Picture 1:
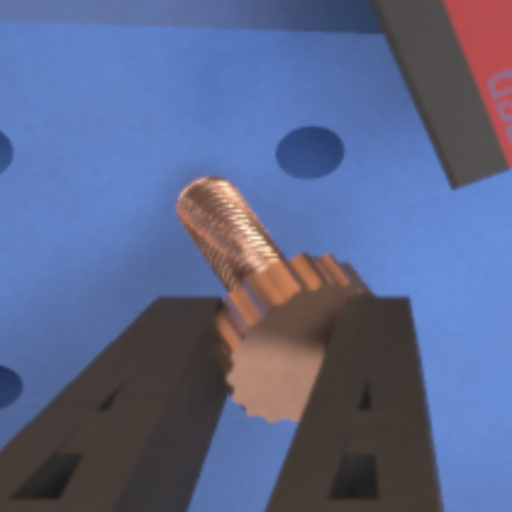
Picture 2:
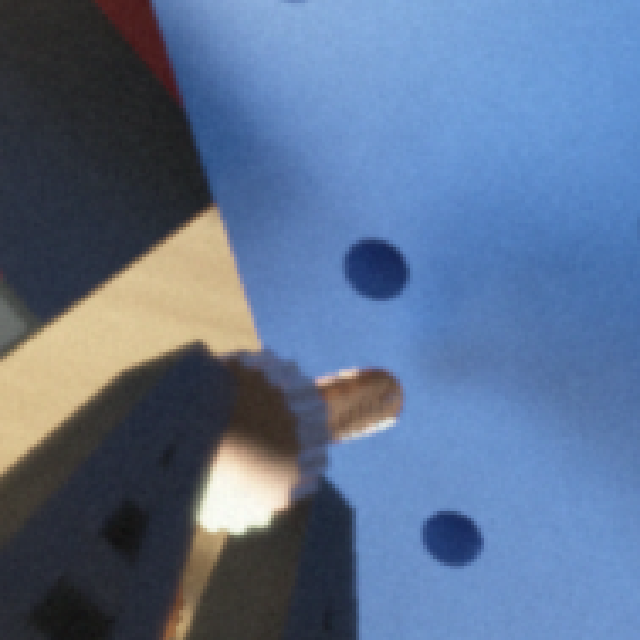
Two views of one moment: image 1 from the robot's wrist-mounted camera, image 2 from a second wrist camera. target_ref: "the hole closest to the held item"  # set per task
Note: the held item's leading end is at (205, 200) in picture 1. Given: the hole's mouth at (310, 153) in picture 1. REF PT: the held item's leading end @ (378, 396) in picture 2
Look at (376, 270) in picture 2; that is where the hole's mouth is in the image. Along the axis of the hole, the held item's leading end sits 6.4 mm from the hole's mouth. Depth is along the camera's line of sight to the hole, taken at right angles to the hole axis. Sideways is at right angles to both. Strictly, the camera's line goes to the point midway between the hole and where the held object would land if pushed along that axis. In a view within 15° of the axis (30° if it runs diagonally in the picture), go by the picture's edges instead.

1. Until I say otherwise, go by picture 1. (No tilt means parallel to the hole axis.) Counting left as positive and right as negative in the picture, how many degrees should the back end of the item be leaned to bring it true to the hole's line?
19°

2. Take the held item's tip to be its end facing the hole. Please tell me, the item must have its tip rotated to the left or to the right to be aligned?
To the right.

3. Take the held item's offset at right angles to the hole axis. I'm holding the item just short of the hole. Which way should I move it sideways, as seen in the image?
Right.

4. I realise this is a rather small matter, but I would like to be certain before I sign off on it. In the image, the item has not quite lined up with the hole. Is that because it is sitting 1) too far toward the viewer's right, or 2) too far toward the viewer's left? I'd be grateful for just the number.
2

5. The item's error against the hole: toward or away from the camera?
Toward

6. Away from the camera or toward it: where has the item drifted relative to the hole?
Toward it
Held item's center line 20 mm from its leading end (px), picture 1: (304, 343)
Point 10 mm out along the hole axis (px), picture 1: (319, 224)
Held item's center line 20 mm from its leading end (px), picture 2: (235, 440)
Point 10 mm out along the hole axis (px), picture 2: (330, 317)
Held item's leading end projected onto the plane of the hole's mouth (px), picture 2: (405, 362)
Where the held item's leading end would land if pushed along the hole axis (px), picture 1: (204, 154)
